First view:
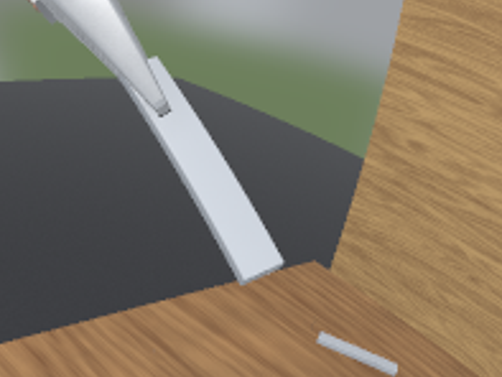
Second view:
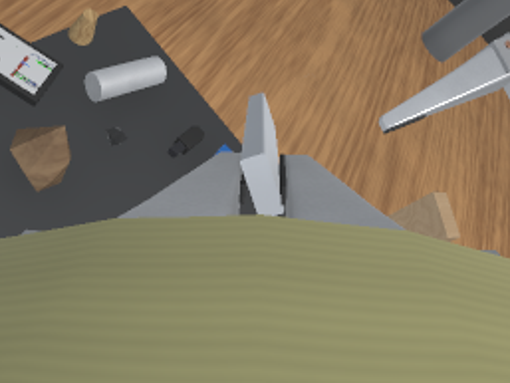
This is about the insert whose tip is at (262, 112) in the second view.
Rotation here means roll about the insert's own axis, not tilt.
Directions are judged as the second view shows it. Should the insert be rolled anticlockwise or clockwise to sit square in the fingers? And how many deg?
clockwise, 19.9°
